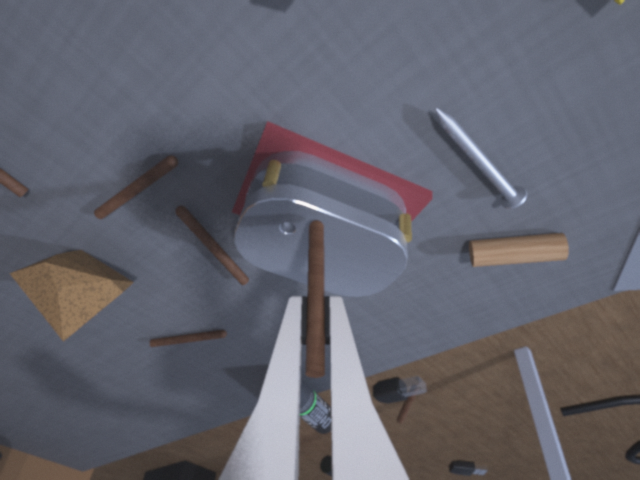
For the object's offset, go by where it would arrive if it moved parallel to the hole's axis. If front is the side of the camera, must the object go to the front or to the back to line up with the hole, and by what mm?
To the back, 9.1 mm.
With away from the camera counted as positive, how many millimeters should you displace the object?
9.1 mm
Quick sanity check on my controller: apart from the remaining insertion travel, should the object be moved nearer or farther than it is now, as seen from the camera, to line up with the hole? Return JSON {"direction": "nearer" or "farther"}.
{"direction": "farther"}
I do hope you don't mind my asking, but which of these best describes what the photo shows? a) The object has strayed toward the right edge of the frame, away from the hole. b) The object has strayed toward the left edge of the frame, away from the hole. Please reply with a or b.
a
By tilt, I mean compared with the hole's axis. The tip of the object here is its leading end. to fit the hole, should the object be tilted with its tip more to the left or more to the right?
right
